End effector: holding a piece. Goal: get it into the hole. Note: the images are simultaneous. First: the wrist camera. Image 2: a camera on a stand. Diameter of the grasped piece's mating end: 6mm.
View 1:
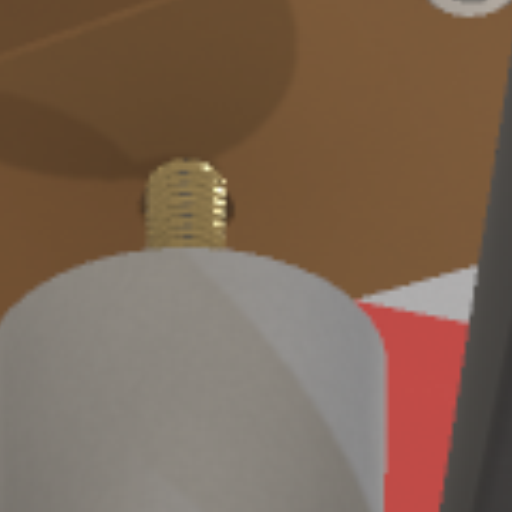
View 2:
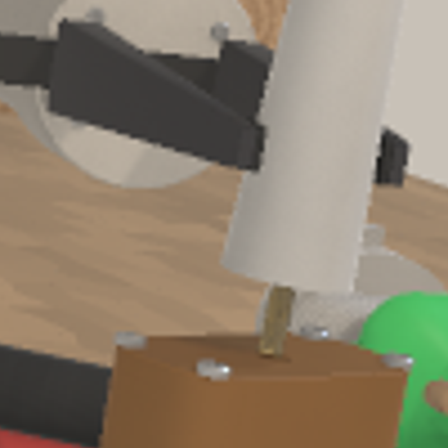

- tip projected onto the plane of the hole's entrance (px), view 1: (185, 180)
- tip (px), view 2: (269, 352)
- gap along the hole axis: 0.3 mm
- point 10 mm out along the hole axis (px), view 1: (179, 317)
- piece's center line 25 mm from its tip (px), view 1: (186, 467)

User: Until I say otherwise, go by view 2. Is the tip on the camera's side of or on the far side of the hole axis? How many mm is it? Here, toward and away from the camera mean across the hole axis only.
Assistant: far side, 3.0 mm

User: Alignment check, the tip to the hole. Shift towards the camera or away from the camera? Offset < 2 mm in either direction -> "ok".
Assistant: towards
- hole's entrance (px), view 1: (185, 208)
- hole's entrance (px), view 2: (274, 356)

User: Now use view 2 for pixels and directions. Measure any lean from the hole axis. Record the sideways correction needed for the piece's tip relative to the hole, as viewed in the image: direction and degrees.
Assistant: Right, 3°

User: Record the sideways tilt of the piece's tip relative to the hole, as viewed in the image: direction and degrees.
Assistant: Left, 3°
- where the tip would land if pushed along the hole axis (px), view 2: (269, 353)
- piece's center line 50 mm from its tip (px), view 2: (318, 130)
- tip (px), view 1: (185, 183)

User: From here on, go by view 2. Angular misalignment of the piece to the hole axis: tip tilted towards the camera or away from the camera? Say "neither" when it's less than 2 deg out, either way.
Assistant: neither

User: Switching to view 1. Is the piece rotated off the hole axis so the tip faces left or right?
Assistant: left

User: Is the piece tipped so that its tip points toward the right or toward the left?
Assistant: Its tip points toward the left.
